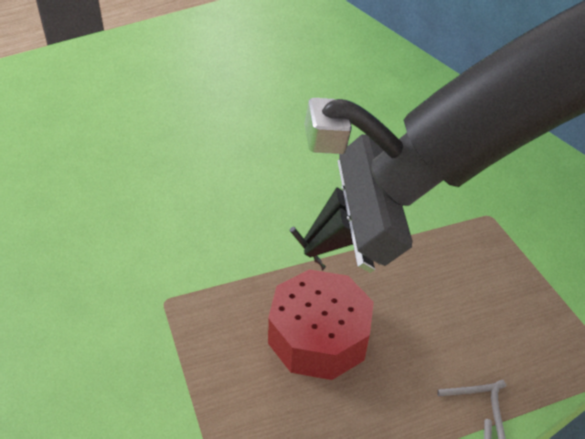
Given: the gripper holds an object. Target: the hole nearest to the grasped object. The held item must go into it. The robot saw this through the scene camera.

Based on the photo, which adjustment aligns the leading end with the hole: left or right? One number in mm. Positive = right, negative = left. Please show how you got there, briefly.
Leading end at [323, 268], hole at [318, 292]
Gap along the axis ≈ 33.0 mm
Pushed straight in, it lands at [321, 292]
Its miss has a component of 3.1 px right
Scale that way ≈ 1.11 px/mm
Offset = 3.1 / 1.11 = 2.8 mm
Answer: -2.8
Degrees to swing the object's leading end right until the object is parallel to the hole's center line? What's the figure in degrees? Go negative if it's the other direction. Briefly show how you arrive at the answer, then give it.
Leading end at [323, 268]
50 mm back along its center line: [297, 235]
If it were straight, that would be at [328, 227]
The difference has a component of 30.2 px left
At about 1.23 px/mm, that's 30.2 / 1.23 = 24.6 mm
Its rear end leans asin(24.6 / 50) = 29° that way, so its leading end points right
Answer: -29
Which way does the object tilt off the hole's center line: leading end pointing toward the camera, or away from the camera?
Away
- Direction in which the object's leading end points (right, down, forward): [0.47, 0.59, 0.66]
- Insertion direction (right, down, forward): [-0.04, 0.72, 0.70]
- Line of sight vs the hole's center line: 40°
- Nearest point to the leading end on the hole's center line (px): [320, 268]
